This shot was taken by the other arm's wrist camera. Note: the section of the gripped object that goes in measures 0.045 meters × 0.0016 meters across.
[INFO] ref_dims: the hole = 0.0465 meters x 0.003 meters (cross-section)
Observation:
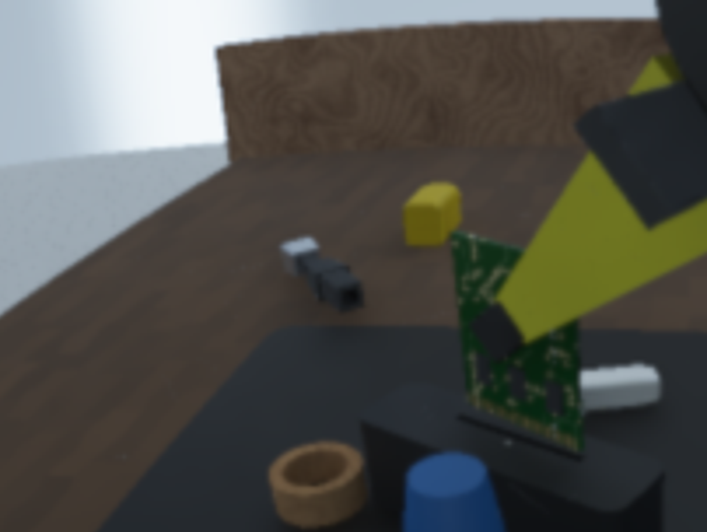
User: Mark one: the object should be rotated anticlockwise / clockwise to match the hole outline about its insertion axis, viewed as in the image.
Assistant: anticlockwise
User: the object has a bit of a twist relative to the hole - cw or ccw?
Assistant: cw
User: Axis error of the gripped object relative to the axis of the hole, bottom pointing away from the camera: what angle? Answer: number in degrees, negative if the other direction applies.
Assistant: 1
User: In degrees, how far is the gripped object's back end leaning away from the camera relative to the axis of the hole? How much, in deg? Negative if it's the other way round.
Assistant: -1
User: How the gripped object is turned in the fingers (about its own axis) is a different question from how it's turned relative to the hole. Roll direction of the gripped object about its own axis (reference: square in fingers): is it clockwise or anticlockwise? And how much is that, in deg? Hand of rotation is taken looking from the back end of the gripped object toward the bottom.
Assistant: clockwise, 6°
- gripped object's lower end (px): (523, 425)
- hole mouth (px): (517, 436)
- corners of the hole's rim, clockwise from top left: (454, 418), (460, 414), (586, 457), (580, 462)
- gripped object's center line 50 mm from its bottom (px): (510, 264)
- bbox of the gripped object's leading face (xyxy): [468, 401, 583, 452]
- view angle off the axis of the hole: 59°
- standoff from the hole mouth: 4.1 mm
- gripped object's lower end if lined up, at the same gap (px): (516, 424)
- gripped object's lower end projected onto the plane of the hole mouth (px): (524, 438)
